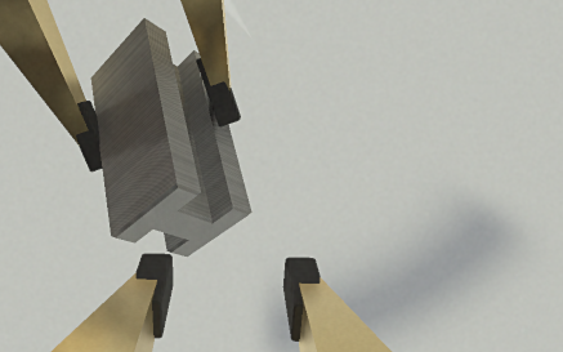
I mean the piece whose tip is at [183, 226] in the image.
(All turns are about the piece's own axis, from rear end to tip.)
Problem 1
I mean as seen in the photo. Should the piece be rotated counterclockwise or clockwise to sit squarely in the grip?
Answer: Clockwise
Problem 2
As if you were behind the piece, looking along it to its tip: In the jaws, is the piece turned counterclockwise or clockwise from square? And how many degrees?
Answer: Clockwise, 29 degrees
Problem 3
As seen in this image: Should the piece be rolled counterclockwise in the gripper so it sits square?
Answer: No
